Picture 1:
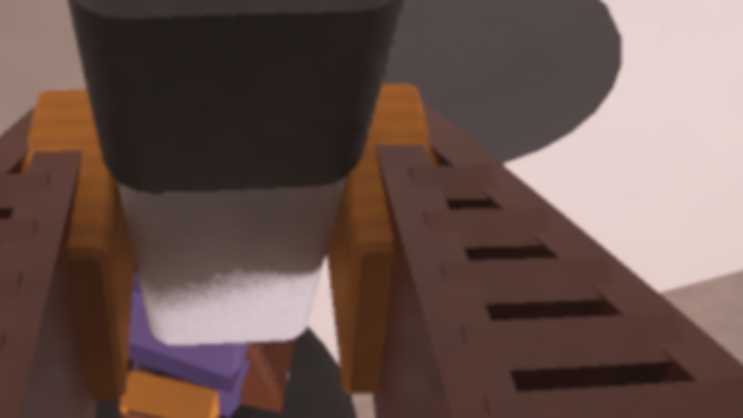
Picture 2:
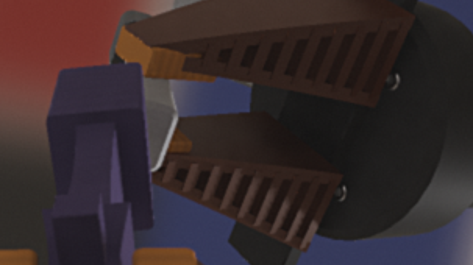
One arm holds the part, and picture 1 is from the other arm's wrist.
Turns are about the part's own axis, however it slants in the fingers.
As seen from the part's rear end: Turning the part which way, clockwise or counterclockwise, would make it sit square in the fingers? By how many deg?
7° clockwise
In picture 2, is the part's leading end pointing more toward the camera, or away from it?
Away
